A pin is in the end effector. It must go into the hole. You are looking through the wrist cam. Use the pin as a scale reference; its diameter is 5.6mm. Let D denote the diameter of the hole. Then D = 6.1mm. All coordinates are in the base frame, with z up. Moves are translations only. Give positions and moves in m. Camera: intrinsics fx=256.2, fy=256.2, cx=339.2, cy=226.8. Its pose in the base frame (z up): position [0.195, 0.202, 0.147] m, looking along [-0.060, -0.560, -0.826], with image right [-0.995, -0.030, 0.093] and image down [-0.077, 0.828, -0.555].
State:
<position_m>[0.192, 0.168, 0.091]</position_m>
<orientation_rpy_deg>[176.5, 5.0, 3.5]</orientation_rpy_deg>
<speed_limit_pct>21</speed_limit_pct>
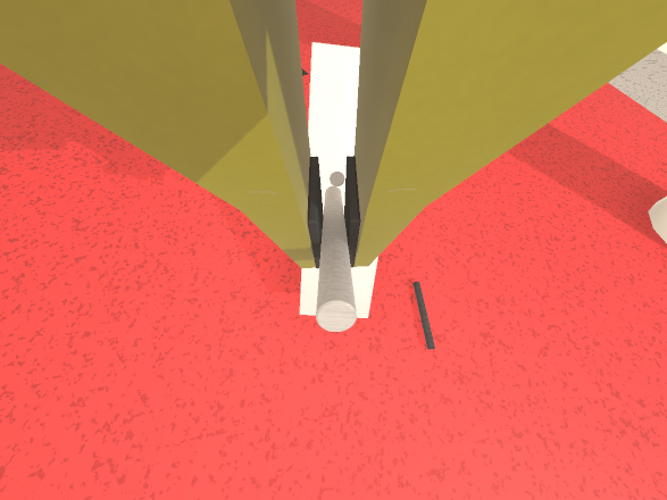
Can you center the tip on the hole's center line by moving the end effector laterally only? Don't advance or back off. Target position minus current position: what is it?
[-0.001, -0.001, 0.002]

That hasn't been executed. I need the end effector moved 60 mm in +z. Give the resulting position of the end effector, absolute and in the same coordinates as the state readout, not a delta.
[0.192, 0.168, 0.151]
